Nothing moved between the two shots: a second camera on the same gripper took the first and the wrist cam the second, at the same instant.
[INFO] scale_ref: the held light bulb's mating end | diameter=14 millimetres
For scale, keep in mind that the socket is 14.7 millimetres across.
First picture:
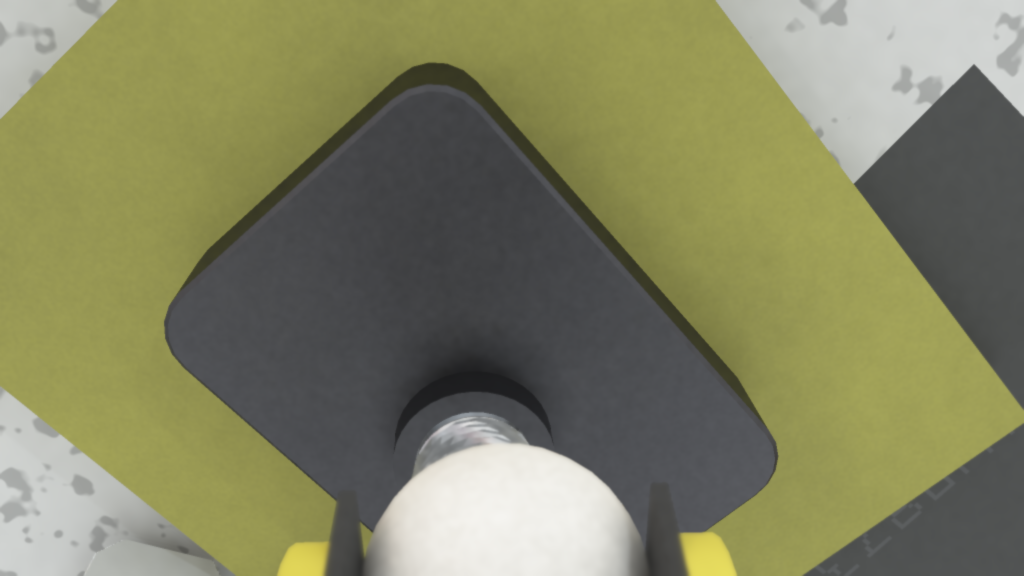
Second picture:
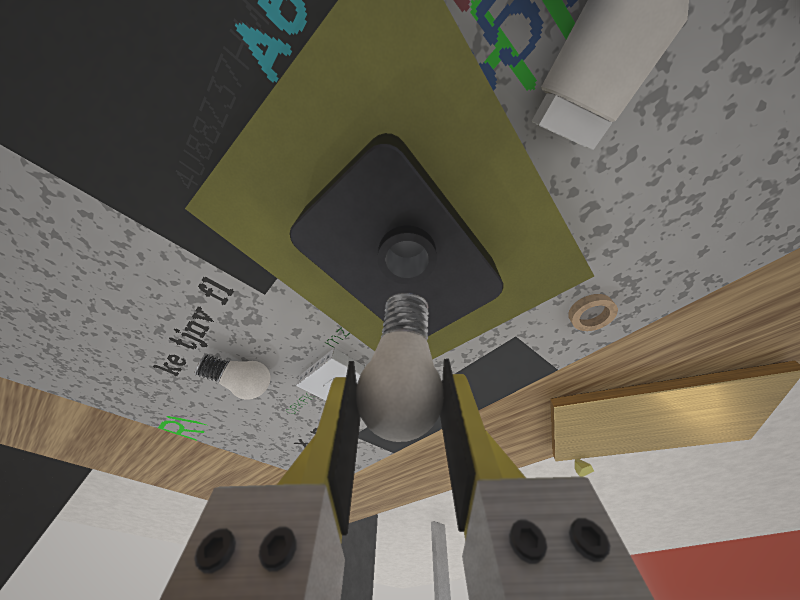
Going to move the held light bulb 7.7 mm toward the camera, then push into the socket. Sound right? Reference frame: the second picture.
No. Swing the held light bulb's rear end 4° right and 14° toward the camera, pivoting on its leading end. Then make that move, and slide it straight in.

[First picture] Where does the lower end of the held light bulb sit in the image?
(475, 475)

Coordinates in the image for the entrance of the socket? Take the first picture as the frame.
(474, 464)

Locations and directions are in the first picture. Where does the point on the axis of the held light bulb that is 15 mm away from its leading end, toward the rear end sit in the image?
(488, 525)

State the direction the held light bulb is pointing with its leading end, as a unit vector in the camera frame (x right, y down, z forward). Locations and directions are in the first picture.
[-0.12, -0.13, 0.98]

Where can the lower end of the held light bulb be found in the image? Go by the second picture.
(407, 304)

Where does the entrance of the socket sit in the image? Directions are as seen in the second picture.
(407, 260)

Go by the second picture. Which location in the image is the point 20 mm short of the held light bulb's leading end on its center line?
(402, 362)

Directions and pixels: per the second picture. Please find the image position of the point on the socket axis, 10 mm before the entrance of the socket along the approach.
(407, 276)

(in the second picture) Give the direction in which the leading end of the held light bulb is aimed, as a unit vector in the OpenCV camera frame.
[0.08, -0.80, 0.59]

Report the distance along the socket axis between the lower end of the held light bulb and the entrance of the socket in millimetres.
14.6 mm

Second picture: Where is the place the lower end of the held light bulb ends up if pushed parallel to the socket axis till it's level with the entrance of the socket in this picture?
(407, 278)

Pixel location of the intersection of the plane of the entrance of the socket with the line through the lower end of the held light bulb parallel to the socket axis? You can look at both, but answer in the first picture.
(472, 409)

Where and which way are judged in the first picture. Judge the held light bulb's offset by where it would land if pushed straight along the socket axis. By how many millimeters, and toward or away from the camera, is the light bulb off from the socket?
7.7 mm toward the camera.
